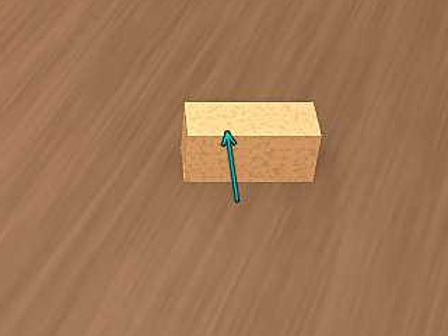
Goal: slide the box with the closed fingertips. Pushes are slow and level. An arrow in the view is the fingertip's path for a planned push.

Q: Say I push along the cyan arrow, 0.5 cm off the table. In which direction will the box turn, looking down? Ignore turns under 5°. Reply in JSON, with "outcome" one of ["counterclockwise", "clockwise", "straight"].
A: {"outcome": "clockwise"}
